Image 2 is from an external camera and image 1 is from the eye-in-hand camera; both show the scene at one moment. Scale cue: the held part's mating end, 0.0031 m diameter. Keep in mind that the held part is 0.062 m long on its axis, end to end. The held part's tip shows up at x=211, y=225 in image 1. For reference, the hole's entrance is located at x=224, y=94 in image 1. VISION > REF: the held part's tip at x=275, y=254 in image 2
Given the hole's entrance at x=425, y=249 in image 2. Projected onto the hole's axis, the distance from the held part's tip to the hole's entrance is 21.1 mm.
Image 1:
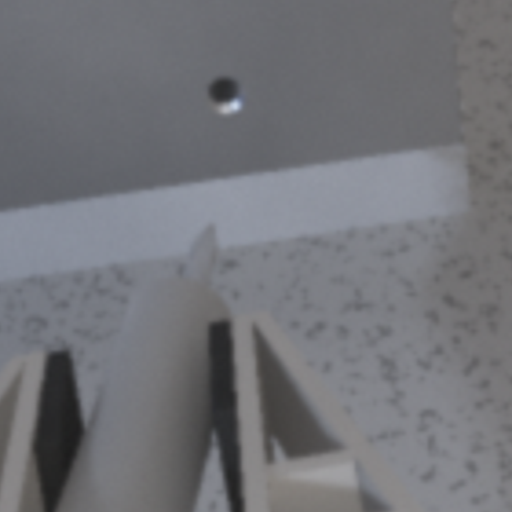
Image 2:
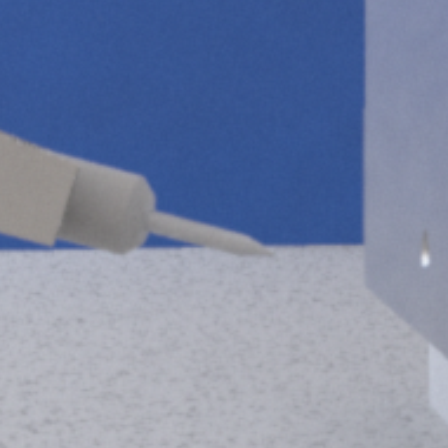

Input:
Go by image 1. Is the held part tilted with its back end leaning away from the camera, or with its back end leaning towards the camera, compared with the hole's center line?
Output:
Towards
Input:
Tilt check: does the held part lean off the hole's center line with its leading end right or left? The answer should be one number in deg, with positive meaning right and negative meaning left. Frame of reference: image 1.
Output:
12.3
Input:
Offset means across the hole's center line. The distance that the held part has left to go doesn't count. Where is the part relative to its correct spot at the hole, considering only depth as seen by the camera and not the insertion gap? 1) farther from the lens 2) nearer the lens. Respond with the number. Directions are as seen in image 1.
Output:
1
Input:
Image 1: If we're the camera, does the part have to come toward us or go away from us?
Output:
toward us
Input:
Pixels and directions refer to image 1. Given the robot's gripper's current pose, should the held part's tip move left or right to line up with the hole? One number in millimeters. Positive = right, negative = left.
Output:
3.5
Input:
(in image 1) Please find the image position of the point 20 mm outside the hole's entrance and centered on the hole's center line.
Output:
x=239, y=206
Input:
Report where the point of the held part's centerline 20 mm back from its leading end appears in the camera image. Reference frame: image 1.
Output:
x=181, y=326
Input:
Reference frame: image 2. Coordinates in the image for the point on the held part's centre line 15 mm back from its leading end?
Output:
x=171, y=226
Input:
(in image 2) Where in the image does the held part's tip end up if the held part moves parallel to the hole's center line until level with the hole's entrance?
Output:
x=421, y=255
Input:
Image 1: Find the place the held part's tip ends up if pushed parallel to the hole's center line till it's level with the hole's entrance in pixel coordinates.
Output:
x=198, y=106
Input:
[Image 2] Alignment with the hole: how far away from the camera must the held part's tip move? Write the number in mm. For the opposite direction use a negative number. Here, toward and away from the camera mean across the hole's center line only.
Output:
-3.6
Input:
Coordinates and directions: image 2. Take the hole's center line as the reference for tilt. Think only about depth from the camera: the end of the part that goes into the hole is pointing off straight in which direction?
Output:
Toward the camera
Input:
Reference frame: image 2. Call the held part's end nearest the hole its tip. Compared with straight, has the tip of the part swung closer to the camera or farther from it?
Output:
closer
